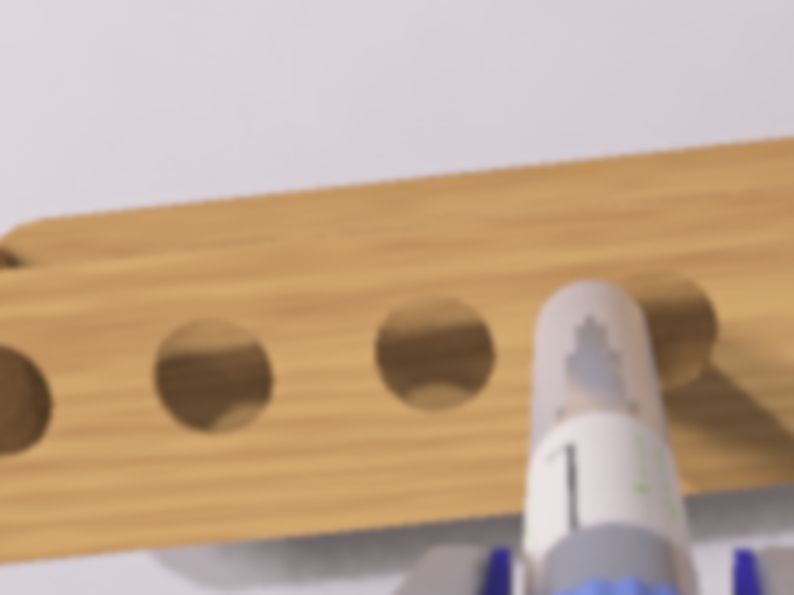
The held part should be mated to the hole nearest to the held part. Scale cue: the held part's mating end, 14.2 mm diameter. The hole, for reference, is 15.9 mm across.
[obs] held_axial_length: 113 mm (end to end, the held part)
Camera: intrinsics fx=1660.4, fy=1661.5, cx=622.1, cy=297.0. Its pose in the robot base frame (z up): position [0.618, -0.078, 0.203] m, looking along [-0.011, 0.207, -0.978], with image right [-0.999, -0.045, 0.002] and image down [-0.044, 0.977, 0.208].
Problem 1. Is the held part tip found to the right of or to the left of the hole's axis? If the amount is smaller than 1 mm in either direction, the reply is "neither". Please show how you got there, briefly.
Tip at (590, 332), hole at (657, 330)
Gap along the axis ≈ 1.5 mm
Pushed straight in, it lands at (591, 330)
Its miss has a component of 66.7 px to the left
Scale that way ≈ 7.71 px/mm
Offset = 66.7 / 7.71 = 8.7 mm
Final answer: left
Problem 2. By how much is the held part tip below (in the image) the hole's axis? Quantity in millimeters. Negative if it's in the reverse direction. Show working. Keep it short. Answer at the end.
Tip at (590, 332), hole at (657, 330)
Gap along the axis ≈ 1.5 mm
Pushed straight in, it lands at (591, 330)
Its miss has a component of 0.4 px toward the top of the picture
Scale that way ≈ 7.52 px/mm
Offset = 0.4 / 7.52 = 0.1 mm
Final answer: -0.1
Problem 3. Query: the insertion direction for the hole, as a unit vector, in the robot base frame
[0.00, 0.00, -1.00]
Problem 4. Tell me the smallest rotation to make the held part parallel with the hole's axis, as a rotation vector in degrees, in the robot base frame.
[2, 2, 0]
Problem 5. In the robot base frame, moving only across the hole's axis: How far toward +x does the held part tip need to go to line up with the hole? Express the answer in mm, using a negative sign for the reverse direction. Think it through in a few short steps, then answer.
Move to the right ≈ 8.6 mm, along [-1.00, -0.05, 0.00]
Move toward the bottom of the picture ≈ 0.1 mm, along [-0.05, 1.00, 0.00]
x: 8.6 × -1.0 + 0.1 × -0.05 = -8.6 mm
Final answer: -8.6
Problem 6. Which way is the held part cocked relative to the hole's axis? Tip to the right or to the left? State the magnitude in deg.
2° left
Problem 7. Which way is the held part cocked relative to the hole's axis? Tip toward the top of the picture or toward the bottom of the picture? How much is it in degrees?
2° up
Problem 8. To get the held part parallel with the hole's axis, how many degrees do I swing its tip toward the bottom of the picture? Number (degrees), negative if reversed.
2
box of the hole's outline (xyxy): [596, 270, 718, 389]
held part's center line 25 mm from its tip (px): (595, 389)
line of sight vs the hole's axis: 13°
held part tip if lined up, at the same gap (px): (658, 333)
